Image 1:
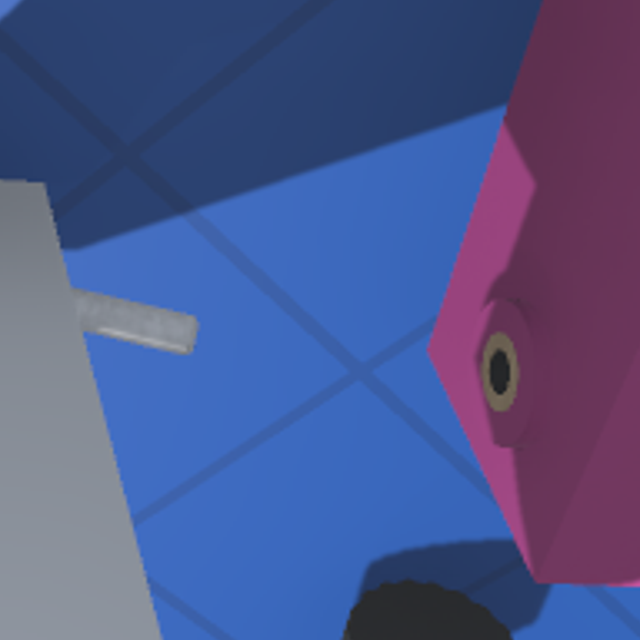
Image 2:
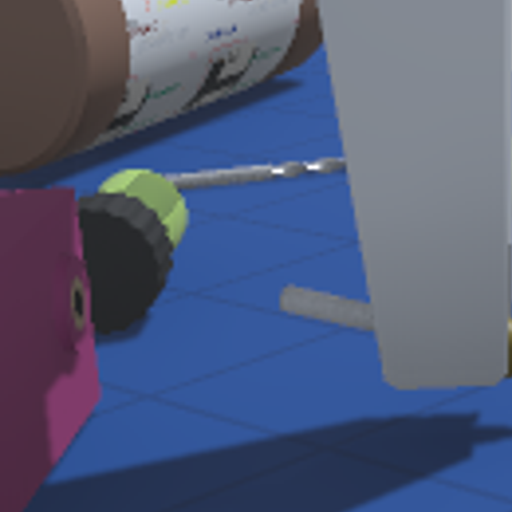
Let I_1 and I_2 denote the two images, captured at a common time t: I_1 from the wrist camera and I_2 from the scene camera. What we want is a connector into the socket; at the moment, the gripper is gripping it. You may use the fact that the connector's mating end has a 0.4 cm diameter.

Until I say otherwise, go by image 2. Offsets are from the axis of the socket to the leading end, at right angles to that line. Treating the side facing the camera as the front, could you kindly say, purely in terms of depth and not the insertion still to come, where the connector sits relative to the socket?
In front of it
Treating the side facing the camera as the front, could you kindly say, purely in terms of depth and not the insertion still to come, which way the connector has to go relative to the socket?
Toward the back
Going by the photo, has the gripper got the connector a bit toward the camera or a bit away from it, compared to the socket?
A bit toward the camera, 2.1 mm.
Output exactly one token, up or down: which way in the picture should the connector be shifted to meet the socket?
up
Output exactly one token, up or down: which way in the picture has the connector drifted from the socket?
down
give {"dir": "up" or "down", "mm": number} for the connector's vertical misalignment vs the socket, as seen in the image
{"dir": "down", "mm": 0.7}
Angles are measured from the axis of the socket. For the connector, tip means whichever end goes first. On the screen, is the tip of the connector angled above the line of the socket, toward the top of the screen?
Yes
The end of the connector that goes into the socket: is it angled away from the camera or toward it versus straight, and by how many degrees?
Toward the camera, 4°
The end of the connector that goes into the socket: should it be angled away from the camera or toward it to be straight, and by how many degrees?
Away from the camera, 4°
